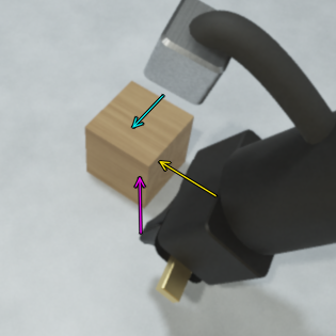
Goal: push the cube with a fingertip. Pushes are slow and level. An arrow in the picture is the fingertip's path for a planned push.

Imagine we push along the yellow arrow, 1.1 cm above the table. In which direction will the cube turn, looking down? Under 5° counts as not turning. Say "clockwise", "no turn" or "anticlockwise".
anticlockwise
